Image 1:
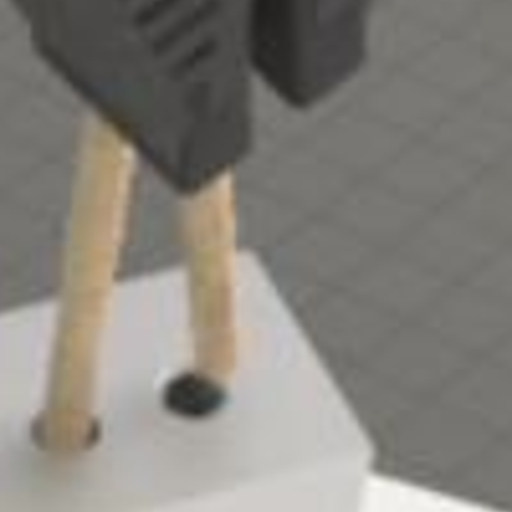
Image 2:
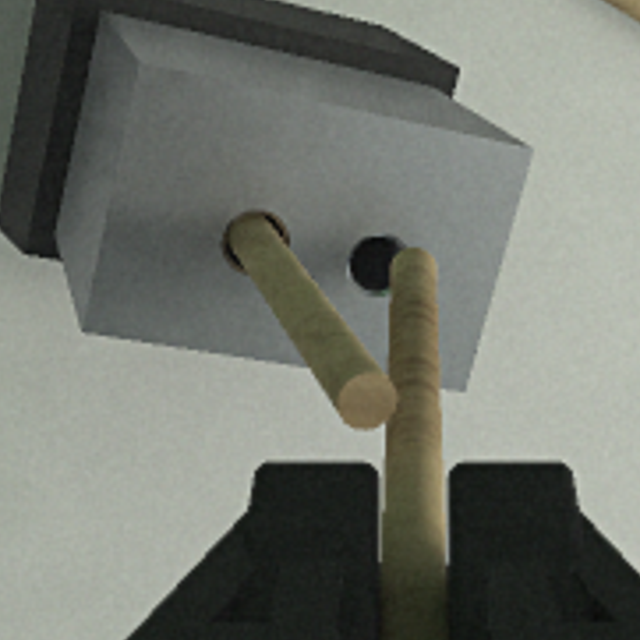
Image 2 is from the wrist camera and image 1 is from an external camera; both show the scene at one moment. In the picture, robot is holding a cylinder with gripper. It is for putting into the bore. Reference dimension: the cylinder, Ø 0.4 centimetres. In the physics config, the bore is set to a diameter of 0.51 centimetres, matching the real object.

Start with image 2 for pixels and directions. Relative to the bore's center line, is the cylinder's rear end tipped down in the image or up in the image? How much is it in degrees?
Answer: 6° down
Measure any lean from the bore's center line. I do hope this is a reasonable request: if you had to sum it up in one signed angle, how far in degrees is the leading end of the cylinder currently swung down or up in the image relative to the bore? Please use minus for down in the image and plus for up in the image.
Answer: +6°
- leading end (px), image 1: [217, 357]
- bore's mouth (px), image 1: [192, 392]
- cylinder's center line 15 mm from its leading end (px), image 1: [210, 266]
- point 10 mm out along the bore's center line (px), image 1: [206, 307]
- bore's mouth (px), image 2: [378, 265]
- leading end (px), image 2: [413, 268]
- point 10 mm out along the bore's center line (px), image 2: [410, 299]
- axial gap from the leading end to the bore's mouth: 2 mm
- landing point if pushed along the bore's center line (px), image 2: [406, 260]
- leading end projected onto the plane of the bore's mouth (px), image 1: [213, 377]
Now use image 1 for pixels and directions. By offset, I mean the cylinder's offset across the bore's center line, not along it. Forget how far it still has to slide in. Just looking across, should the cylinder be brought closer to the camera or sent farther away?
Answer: closer
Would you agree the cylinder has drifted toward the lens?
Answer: No
